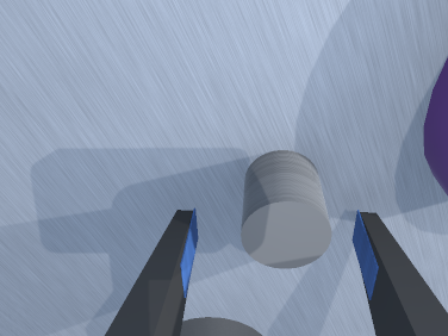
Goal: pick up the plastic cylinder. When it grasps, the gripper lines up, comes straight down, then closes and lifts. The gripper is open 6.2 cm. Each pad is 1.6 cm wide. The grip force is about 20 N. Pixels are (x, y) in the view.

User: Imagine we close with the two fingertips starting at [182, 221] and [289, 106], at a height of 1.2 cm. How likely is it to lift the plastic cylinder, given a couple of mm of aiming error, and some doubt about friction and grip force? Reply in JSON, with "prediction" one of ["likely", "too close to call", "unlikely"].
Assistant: {"prediction": "unlikely"}
